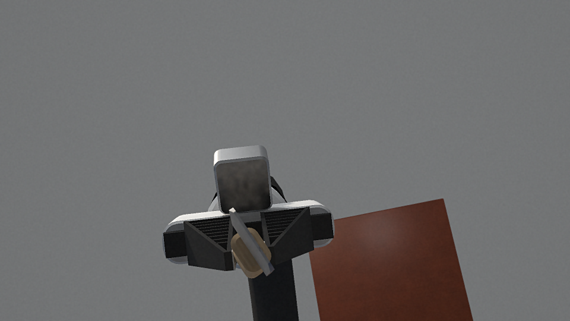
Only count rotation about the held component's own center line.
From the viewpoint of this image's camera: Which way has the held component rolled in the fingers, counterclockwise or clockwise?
counterclockwise
